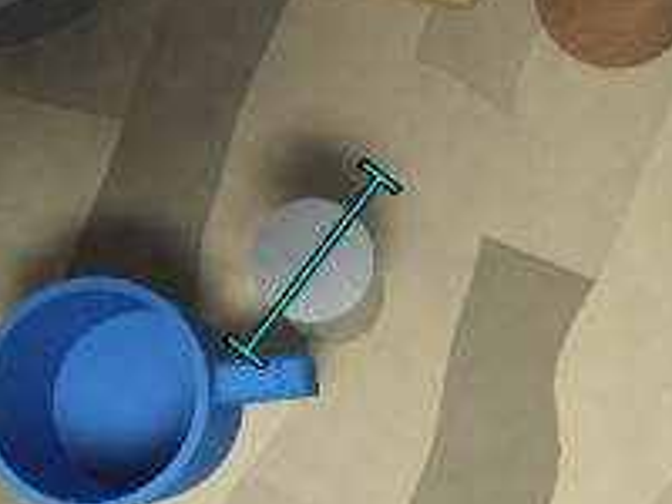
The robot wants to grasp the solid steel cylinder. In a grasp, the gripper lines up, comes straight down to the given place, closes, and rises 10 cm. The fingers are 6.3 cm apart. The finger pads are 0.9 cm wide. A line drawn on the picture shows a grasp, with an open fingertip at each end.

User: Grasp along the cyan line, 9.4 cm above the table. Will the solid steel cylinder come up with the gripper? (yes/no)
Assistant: yes
